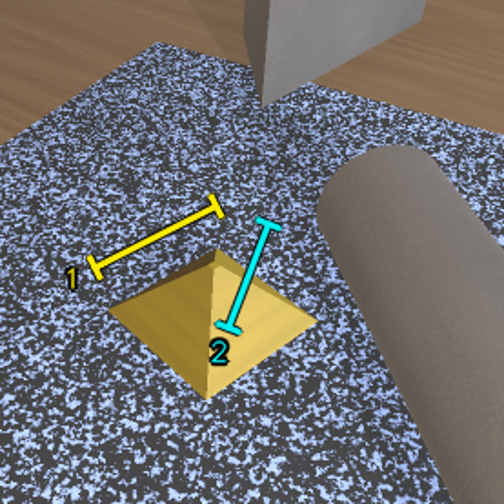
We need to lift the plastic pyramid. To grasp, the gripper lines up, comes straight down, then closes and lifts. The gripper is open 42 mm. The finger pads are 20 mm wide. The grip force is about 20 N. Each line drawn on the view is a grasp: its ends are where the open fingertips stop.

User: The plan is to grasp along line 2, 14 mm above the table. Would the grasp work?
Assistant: No
